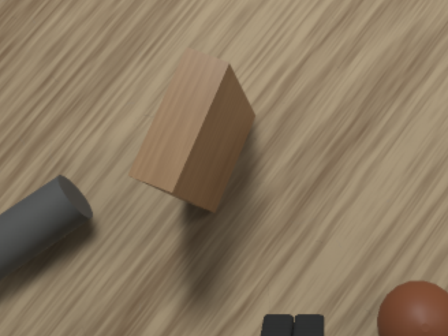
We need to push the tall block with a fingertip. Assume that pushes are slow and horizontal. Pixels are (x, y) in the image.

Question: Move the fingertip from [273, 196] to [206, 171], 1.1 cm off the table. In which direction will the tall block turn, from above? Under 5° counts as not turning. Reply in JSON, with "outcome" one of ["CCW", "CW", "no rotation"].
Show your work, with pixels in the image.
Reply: In the image, it goes mostly left.
The center of mass is at [202, 140]. Projected to the push's height, it's at [215, 153].
The push's line passes below the center of mass.
Pushing left, below the center of mass, turns it clockwise.
Answer: {"outcome": "CW"}
